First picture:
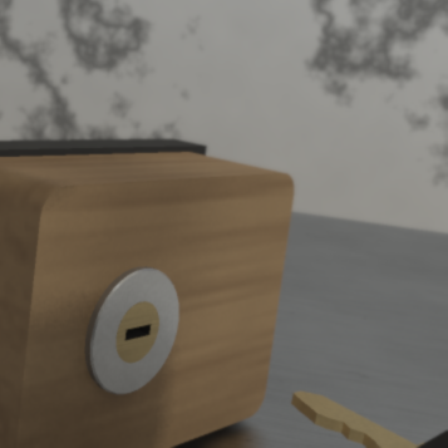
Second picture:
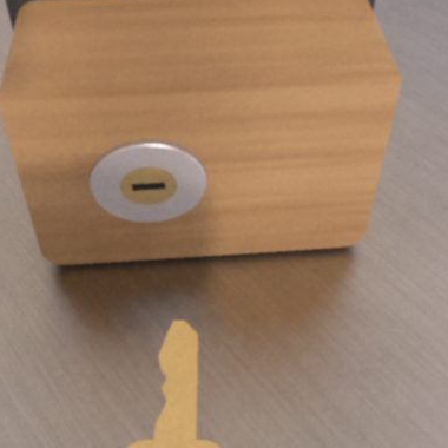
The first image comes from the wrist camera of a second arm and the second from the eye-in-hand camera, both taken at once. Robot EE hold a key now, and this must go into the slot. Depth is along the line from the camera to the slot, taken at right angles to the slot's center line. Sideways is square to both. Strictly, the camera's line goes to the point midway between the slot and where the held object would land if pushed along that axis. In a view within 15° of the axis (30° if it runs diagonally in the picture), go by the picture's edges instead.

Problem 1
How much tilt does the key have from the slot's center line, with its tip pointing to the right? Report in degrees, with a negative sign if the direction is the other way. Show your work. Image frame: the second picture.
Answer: Tip at [179, 323]
20 mm back along its center line: [175, 426]
If it were straight, that would be at [183, 423]
The difference has a component of 8.1 px to the left
At about 5.56 px/mm, that's 8.1 / 5.56 = 1.5 mm
Its back end leans asin(1.5 / 20) = 4° that way, so its tip points to the right
So: 4
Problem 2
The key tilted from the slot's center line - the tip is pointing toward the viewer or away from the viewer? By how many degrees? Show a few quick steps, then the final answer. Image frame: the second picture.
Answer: Tip at [179, 323]
20 mm back along its center line: [175, 426]
If it were straight, that would be at [183, 423]
The difference has a component of 2.8 px away from the viewer
At about 2.38 px/mm, that's 2.8 / 2.38 = 1.2 mm
Its back end leans asin(1.2 / 20) = 3° that way, so its tip points toward the viewer
So: 3° toward
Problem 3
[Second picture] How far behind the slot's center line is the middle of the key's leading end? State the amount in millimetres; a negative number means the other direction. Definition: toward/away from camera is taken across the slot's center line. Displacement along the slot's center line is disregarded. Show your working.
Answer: The second picture: tip at [179, 323], slot at [148, 186]
The first picture: tip at [295, 397], slot at [137, 332]
Let g be the gap along the axis, d the offset away from the second picture's camera, and s the offset to the right in the second picture
s ≈ 6.0 mm
In the second picture it looks 27.5 mm out along the axis: 0.75 g + 0.66 d - 0.02 s = 27.5
In the first picture it looks -0.6 mm across the axis (down is positive): 0.93 d - 0.37 s = -0.6
Solving: g = 35.3 mm, d = 1.7 mm
So: 1.7
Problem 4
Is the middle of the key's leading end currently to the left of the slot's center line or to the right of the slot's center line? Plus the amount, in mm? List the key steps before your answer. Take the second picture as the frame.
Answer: Tip at [179, 323], slot at [148, 186]
Gap along the axis ≈ 35.2 mm
Pushed straight in, it lands at [173, 190]
Its miss has a component of 25.1 px to the right
Scale that way ≈ 4.21 px/mm
Offset = 25.1 / 4.21 = 6.0 mm
So: 6.0 mm right
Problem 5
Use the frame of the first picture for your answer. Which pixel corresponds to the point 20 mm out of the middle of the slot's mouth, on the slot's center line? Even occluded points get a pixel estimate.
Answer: [213, 364]
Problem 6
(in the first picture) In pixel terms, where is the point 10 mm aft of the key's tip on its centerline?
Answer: [341, 421]
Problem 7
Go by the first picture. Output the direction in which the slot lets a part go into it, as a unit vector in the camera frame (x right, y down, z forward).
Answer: [-0.66, -0.17, 0.73]
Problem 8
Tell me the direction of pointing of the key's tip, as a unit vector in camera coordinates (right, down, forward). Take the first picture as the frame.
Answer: [-0.60, -0.22, 0.77]
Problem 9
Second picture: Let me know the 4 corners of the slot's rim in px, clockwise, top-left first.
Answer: [131, 183], [165, 181], [165, 188], [132, 190]
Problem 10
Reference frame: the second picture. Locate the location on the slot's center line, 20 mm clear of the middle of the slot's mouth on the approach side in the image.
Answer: [149, 256]
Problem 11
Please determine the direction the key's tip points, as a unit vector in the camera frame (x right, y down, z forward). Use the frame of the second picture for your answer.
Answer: [0.00, -0.71, 0.70]
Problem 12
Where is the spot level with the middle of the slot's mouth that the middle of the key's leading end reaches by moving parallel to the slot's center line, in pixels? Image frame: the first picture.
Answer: [155, 336]
